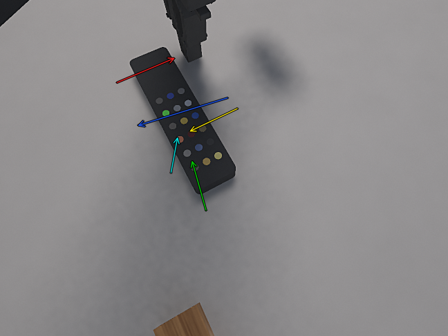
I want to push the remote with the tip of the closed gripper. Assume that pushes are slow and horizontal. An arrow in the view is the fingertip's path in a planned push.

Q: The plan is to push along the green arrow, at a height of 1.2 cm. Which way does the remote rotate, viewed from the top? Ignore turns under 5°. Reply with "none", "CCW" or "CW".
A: none
